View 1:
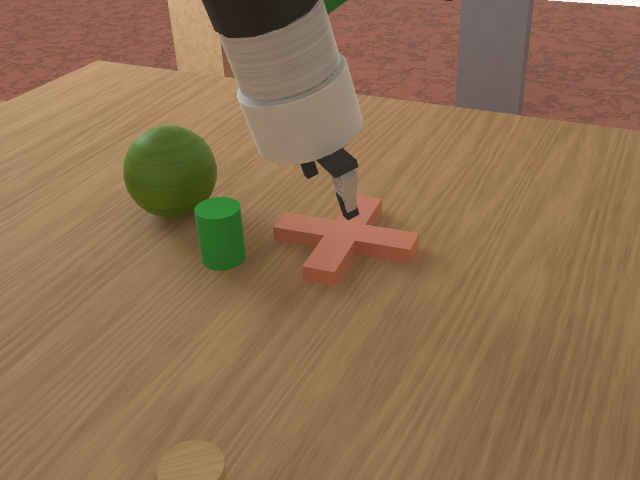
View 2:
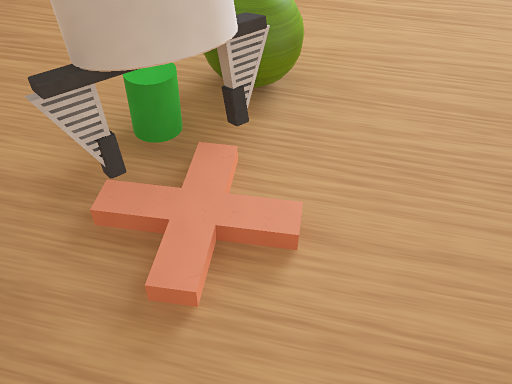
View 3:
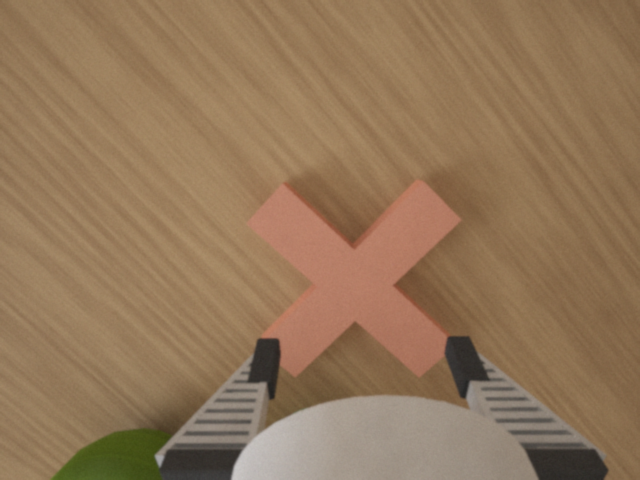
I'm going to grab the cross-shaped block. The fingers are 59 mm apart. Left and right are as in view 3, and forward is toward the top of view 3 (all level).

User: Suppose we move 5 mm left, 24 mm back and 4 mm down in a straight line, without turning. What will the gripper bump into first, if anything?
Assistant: Nothing
